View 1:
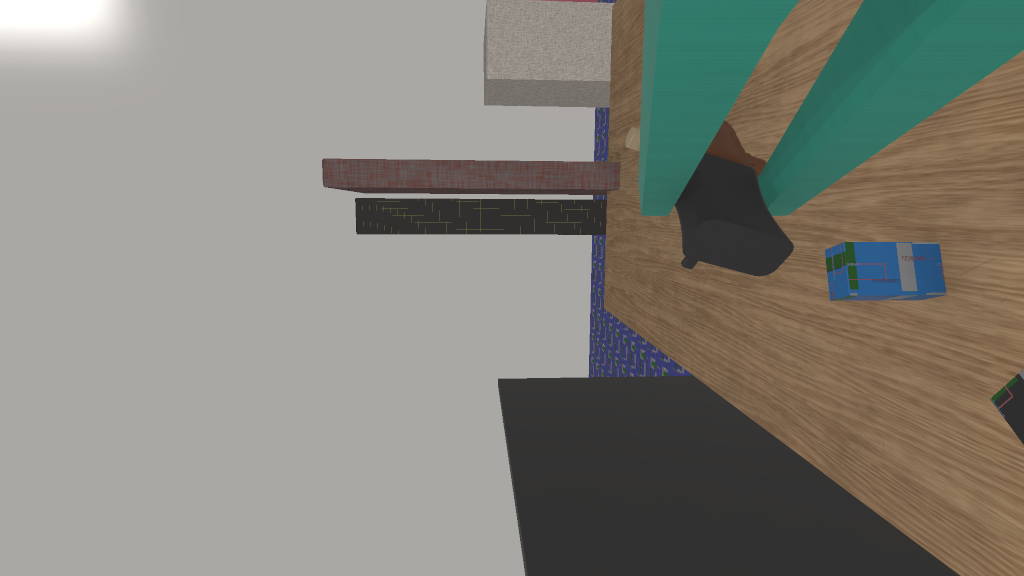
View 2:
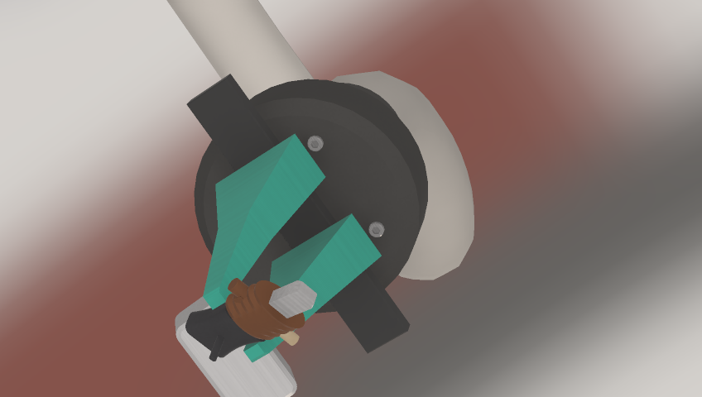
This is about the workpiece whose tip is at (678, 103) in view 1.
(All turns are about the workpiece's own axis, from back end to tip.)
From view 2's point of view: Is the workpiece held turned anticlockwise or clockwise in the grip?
Anticlockwise
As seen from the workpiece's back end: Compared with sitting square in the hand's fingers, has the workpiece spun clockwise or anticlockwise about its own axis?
Clockwise
